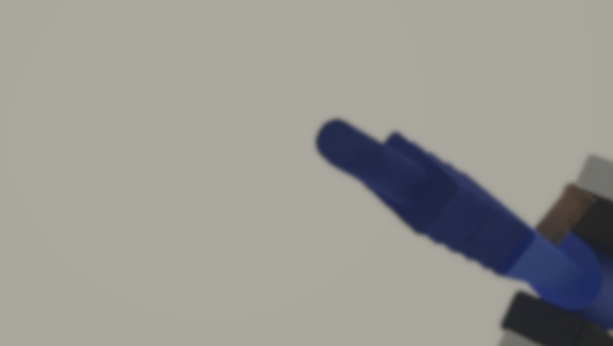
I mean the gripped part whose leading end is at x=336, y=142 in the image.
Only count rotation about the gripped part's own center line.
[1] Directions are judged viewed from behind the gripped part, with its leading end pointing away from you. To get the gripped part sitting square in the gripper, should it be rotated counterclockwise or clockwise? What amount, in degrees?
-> 16 degrees clockwise
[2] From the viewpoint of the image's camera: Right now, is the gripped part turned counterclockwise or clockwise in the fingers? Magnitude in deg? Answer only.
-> 16 degrees clockwise
